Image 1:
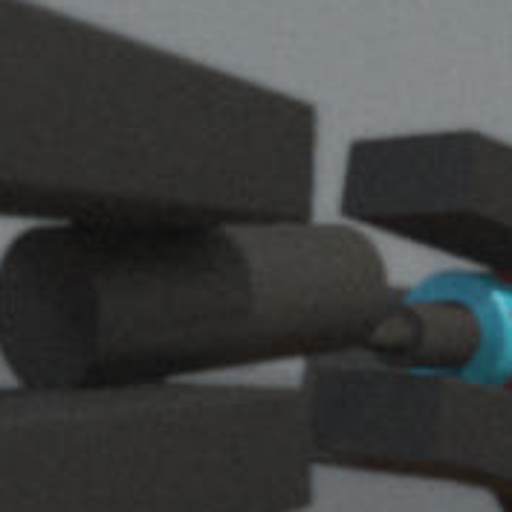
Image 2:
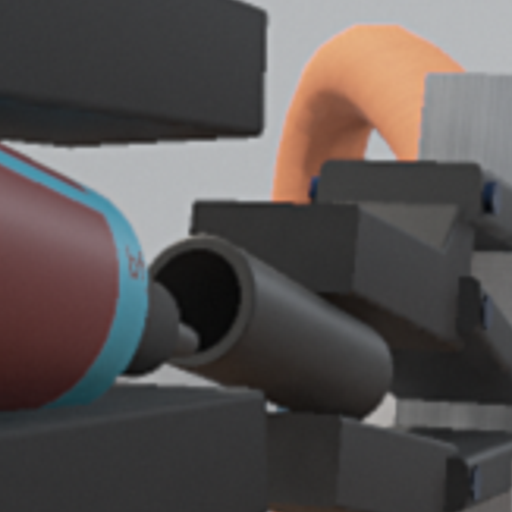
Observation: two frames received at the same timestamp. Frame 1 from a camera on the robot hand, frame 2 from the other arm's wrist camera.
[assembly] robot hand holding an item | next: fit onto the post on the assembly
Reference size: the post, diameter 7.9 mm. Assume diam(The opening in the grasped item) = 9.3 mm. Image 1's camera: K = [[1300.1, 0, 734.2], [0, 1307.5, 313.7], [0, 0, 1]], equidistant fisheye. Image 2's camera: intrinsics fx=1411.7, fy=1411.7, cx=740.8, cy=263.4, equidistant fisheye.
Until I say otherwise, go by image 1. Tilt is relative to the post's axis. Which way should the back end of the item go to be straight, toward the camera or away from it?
Toward the camera, by 3°.

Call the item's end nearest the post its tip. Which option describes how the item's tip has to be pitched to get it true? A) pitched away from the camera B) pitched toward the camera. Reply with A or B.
A

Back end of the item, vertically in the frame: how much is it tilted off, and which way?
3°, down

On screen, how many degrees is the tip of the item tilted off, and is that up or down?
3°, up

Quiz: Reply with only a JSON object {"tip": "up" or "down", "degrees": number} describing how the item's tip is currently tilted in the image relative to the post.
{"tip": "up", "degrees": 3}

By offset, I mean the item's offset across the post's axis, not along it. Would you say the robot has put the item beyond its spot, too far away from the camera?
No

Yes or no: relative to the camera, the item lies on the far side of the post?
No

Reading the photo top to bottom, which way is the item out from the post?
Toward the top
